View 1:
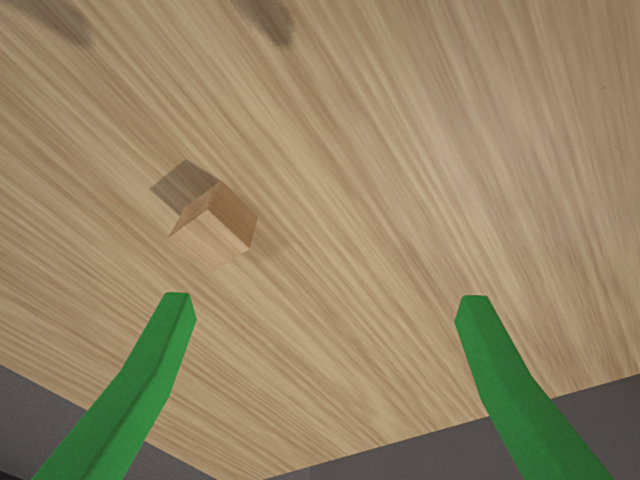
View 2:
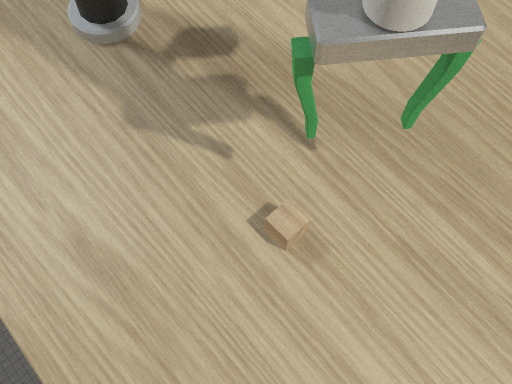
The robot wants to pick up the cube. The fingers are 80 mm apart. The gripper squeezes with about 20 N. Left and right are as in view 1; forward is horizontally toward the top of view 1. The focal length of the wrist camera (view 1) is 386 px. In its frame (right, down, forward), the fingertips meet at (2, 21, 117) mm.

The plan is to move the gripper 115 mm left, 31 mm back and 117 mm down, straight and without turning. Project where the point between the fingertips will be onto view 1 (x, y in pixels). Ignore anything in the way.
(133, 195)

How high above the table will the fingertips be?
4 mm

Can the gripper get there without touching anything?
No
